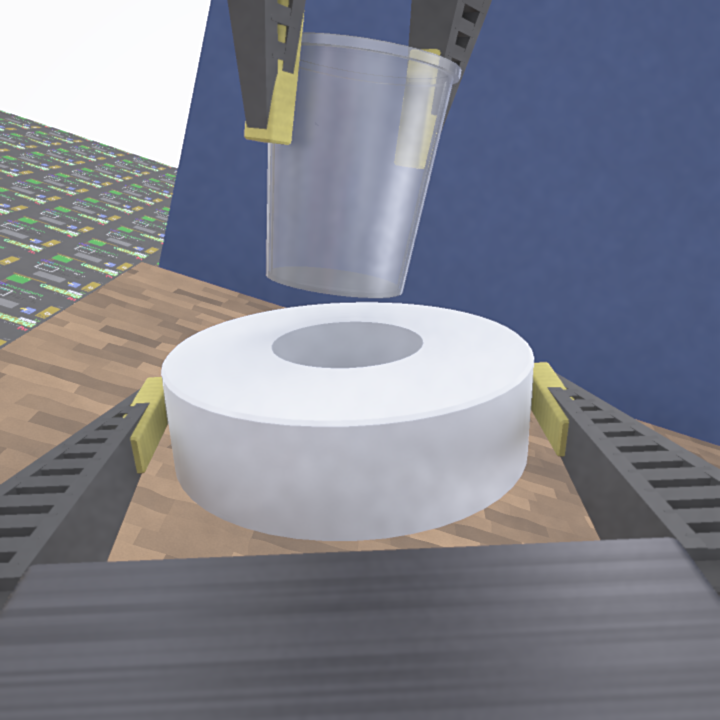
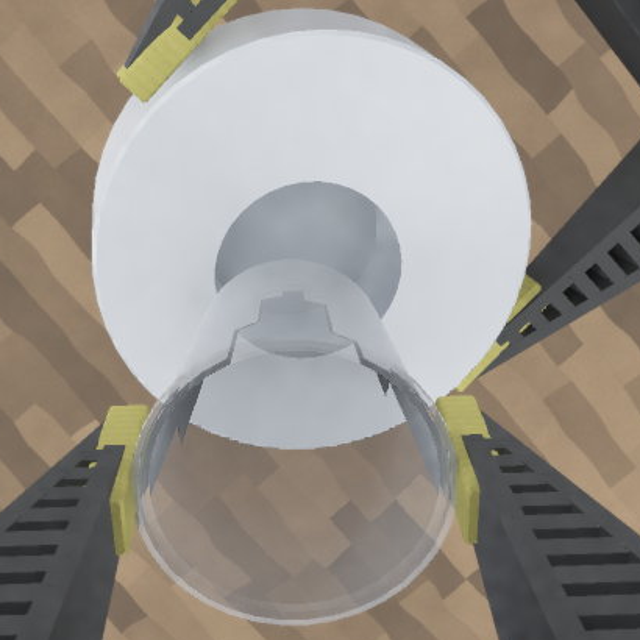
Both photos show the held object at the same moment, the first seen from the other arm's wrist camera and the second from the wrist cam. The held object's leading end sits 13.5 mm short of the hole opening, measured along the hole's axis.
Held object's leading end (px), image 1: [334, 282]
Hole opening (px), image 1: [347, 342]
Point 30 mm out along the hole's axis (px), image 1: [343, 225]
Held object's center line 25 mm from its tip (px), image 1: [346, 186]
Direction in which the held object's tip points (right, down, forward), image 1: [-0.14, 0.95, 0.28]
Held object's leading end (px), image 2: [291, 348]
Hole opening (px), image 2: [309, 273]
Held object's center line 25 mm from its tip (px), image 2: [292, 402]
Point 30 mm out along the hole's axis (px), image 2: [339, 337]
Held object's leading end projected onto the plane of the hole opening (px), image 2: [280, 319]
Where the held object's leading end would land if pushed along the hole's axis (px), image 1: [336, 330]
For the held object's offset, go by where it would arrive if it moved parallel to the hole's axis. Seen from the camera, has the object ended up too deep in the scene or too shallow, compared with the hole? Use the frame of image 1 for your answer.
Too deep
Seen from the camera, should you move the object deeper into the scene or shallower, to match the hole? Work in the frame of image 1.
Shallower
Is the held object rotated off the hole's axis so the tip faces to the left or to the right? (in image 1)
Left
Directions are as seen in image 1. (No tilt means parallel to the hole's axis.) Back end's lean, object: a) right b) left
a
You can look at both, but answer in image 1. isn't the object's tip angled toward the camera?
yes
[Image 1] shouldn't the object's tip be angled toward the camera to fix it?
no
